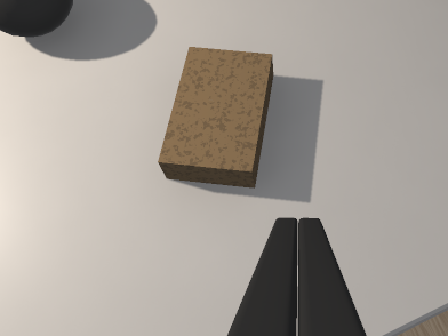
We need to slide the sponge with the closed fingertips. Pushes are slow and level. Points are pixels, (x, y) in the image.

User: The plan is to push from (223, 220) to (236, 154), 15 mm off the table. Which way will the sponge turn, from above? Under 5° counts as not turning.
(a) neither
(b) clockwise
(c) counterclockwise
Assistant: c
